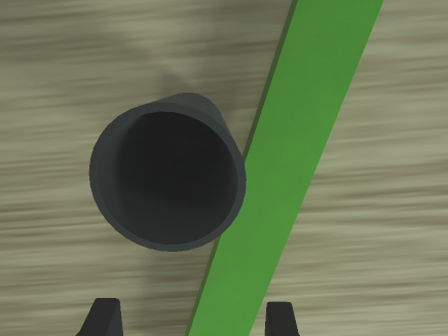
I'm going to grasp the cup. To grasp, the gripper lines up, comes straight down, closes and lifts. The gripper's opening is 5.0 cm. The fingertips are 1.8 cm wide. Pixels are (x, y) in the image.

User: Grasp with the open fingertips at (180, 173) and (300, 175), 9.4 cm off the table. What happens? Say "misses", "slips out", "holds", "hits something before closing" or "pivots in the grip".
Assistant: holds
